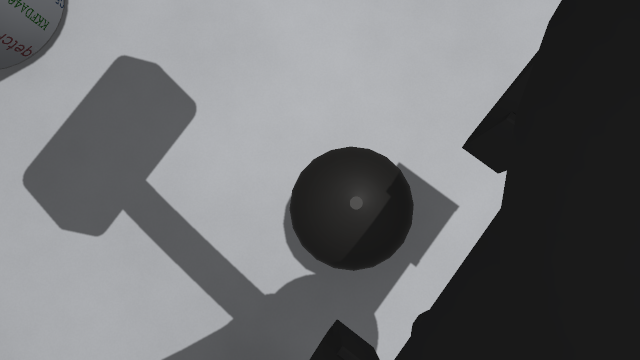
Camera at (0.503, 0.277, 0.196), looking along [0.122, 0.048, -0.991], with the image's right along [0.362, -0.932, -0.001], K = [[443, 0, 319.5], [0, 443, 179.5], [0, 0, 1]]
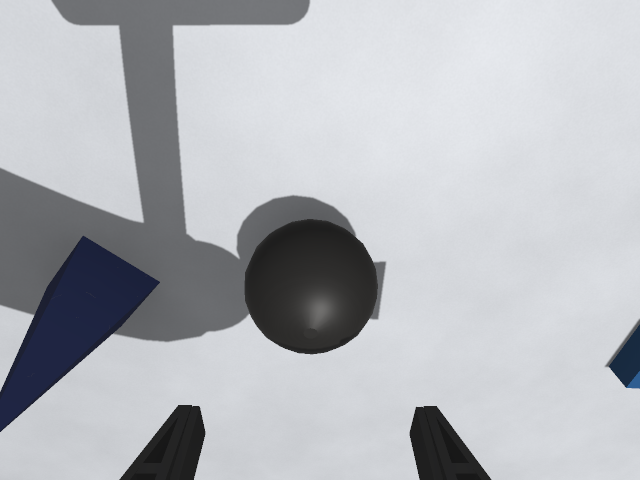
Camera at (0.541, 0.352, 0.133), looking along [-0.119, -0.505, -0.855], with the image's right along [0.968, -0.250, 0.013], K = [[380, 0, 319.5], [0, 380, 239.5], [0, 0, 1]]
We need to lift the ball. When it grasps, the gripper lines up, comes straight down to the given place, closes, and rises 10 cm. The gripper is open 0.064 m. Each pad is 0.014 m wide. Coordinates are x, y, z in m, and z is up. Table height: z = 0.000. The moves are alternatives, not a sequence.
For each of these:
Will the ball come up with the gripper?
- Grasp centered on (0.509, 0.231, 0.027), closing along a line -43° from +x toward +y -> No.
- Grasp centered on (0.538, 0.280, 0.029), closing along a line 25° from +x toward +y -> No.
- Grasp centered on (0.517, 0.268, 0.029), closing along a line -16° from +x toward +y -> Yes.
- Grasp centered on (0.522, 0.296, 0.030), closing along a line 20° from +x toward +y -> No.
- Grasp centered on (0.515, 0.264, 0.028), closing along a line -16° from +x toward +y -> Yes.
